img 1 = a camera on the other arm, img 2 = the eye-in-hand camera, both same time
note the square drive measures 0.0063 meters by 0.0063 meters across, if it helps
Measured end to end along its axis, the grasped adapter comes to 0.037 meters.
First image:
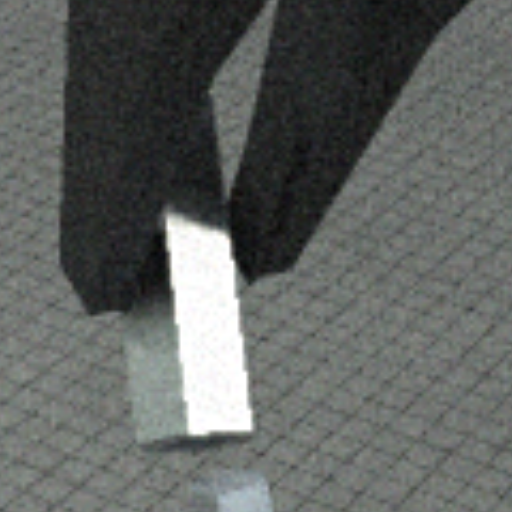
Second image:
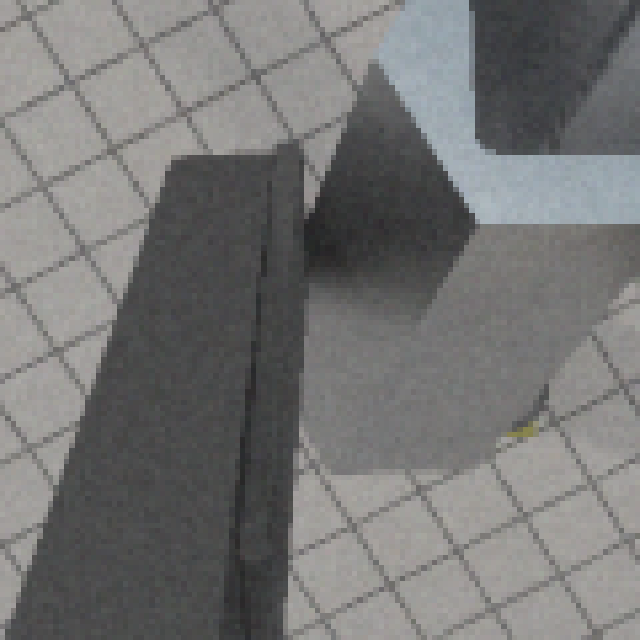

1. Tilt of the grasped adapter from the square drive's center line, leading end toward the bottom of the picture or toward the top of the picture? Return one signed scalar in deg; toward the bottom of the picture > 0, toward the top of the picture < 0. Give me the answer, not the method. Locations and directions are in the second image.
16

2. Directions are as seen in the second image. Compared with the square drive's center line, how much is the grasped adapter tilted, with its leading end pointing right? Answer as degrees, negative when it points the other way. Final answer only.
-10

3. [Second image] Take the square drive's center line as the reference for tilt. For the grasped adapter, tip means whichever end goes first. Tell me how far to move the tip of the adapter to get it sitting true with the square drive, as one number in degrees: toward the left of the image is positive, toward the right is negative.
-10°

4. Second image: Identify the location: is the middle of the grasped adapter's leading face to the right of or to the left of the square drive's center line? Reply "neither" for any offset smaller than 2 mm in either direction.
left

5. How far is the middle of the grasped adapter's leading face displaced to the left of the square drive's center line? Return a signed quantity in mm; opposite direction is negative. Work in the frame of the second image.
2.7

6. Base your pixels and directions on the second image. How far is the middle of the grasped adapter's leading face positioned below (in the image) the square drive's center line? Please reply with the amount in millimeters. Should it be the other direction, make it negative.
-0.1
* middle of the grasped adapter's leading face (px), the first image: [196, 444]
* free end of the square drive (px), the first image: [226, 473]
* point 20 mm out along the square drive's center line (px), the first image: [194, 280]
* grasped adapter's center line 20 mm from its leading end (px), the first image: [174, 251]
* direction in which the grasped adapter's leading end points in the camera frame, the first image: [0.11, 0.99, -0.11]
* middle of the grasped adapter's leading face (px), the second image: [399, 349]
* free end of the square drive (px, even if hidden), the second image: [458, 349]
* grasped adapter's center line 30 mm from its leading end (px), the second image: [529, 129]
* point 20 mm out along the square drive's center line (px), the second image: [453, 354]
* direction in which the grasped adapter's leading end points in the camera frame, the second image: [-0.28, 0.44, 0.85]
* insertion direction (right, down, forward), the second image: [-0.11, 0.19, 0.98]
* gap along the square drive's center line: 3.7 mm
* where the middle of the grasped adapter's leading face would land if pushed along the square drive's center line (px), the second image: [402, 348]
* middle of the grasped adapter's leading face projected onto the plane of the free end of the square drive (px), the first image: [202, 479]

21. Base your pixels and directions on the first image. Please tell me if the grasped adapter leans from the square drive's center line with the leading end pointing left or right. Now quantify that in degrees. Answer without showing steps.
left, 3°

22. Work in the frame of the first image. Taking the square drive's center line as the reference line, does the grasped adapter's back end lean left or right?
right

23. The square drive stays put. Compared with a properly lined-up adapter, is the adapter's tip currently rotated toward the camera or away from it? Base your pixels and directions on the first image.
The tip is rotated 19° toward the camera.
